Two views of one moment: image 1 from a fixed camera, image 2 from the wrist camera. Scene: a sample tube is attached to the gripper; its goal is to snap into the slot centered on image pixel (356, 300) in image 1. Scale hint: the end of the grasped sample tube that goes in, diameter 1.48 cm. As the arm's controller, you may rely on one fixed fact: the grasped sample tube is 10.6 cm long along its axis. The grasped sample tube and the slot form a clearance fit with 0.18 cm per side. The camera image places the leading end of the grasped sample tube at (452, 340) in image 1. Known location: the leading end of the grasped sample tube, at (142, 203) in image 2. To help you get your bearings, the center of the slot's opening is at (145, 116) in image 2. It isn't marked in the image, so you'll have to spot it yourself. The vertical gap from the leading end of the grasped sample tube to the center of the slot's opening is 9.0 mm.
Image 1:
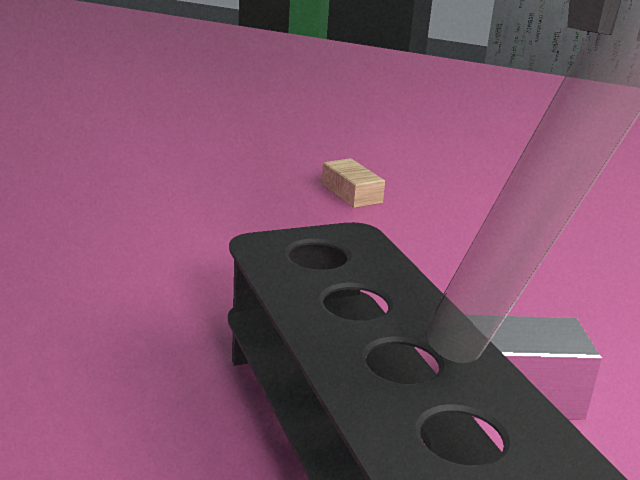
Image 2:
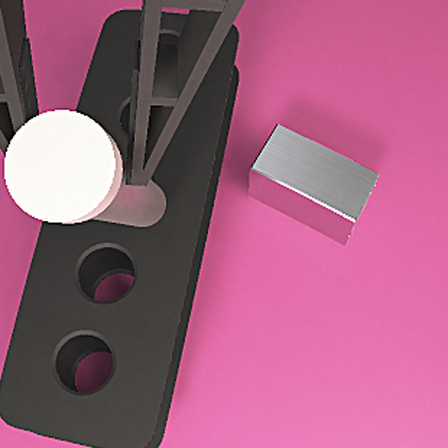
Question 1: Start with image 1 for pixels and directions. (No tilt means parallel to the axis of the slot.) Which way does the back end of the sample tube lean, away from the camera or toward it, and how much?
Toward the camera, 16 degrees.
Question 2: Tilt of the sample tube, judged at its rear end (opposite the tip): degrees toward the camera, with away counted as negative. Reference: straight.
16°
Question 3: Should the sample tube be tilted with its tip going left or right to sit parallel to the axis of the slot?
right
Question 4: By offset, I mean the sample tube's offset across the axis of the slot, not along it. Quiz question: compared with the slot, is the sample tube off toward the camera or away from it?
Toward it
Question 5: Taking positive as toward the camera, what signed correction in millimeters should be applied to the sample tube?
-27.9 mm
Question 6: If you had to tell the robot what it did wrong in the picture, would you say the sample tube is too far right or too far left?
I'd say it's too far right.
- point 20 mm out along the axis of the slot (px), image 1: (362, 236)
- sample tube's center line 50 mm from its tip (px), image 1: (545, 188)
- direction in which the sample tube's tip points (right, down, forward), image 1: [-0.26, 0.69, 0.68]
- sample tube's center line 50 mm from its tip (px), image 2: (116, 191)
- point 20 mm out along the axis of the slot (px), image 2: (137, 83)
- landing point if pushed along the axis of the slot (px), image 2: (146, 215)
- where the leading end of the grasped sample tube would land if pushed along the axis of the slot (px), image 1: (447, 371)
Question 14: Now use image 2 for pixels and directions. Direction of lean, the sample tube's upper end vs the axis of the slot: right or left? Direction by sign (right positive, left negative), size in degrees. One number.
-5
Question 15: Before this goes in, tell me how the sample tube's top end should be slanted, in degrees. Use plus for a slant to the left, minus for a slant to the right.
-5°
